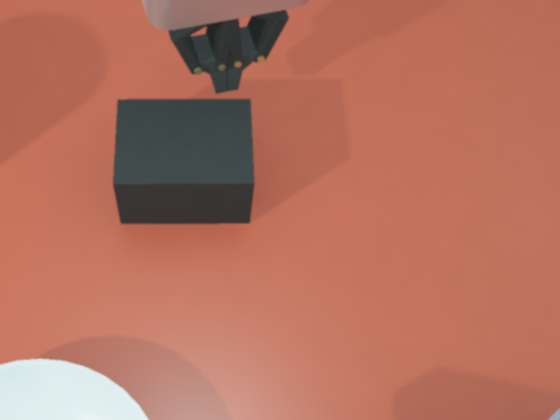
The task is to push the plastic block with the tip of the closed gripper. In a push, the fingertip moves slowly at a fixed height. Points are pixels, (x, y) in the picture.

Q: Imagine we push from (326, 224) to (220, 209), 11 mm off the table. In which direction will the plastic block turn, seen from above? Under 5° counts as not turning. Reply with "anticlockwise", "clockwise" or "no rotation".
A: clockwise
